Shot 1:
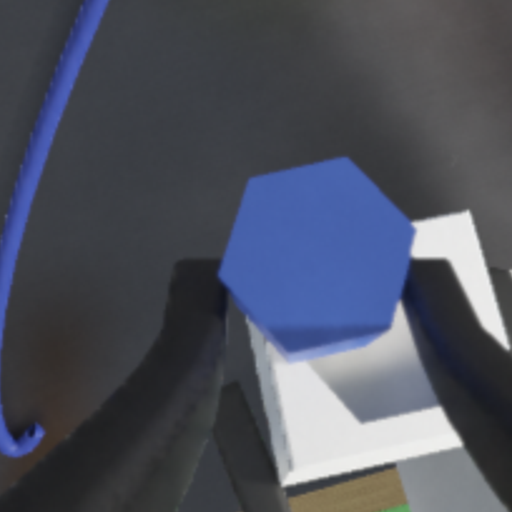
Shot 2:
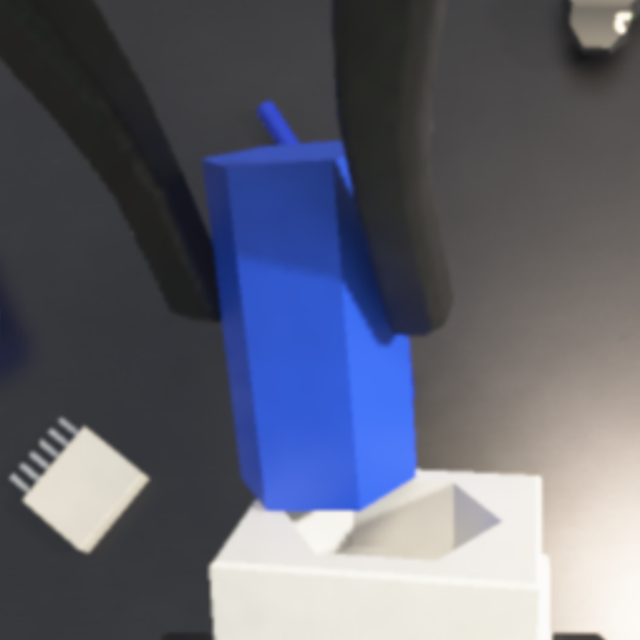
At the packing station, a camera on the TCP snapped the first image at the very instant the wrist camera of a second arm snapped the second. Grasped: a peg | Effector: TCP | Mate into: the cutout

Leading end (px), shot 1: (311, 288)
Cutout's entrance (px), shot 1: (385, 334)
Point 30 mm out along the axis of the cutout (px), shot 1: (419, 300)
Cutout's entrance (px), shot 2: (390, 515)
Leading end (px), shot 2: (327, 477)
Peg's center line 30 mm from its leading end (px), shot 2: (304, 221)
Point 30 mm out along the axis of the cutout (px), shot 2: (389, 237)
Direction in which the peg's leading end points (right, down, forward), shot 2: [0.09, 0.93, 0.36]
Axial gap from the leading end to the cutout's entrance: 0.9 mm
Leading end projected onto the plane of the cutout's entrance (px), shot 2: (327, 484)
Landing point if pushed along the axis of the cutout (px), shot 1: (311, 289)
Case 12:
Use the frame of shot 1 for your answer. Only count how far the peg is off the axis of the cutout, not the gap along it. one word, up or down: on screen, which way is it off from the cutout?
up
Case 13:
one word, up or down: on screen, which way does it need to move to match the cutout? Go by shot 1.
down
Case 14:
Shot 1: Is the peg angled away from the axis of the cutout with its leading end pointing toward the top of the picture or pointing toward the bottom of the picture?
Up
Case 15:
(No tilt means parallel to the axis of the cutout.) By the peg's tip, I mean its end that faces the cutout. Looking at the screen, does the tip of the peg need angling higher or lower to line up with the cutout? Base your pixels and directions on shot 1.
Lower
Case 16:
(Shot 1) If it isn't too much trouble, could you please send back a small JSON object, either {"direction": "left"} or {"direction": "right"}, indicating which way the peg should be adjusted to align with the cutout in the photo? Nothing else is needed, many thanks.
{"direction": "right"}
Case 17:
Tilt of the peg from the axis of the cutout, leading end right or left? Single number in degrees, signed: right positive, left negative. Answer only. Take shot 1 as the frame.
2
